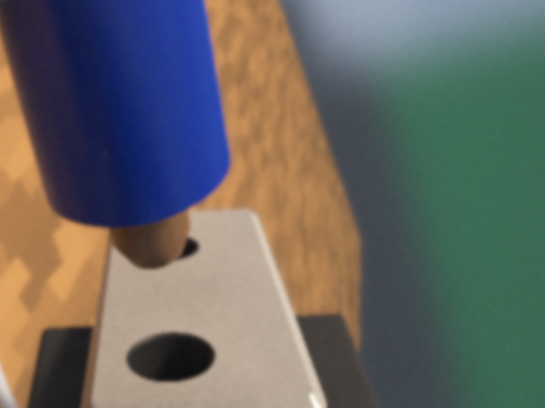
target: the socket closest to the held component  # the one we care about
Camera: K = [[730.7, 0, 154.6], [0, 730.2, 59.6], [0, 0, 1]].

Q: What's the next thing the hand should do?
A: Swing the held component's back end 8 degrees right and 13 degrees away from the camera, pivoting on its tip. Move the held component 1.2 mm right and 1.4 mm toward the camera. Then slide it straight in.

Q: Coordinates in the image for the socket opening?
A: (170, 355)

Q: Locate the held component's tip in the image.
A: (155, 251)

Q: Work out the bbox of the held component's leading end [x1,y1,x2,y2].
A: [128, 235, 181, 269]

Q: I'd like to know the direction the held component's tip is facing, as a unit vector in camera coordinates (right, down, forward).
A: [0.18, 0.91, 0.38]

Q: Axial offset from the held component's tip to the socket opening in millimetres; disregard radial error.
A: 12.4 mm

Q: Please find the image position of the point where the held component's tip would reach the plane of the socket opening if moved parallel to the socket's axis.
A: (160, 349)

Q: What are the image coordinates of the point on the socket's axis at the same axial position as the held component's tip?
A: (165, 256)
